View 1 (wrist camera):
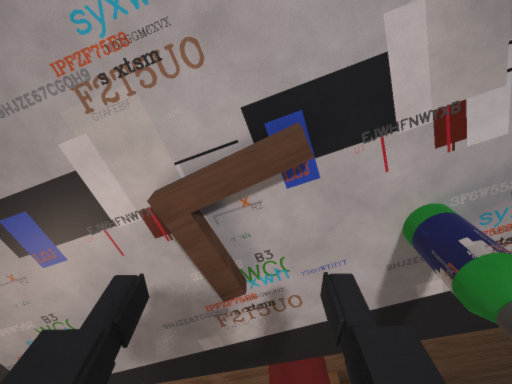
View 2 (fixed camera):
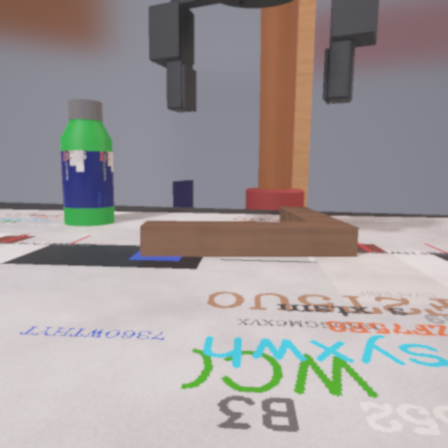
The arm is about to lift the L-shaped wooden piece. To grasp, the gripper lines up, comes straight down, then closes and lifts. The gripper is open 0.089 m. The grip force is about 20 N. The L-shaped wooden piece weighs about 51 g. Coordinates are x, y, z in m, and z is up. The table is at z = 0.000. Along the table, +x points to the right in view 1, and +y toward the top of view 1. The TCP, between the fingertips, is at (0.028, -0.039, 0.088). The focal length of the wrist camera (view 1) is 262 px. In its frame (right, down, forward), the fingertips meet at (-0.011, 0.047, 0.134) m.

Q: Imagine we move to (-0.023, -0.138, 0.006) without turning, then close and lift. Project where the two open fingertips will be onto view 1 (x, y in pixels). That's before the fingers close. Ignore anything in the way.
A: (143, 297) and (236, 296)

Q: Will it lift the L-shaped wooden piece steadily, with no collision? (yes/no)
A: no
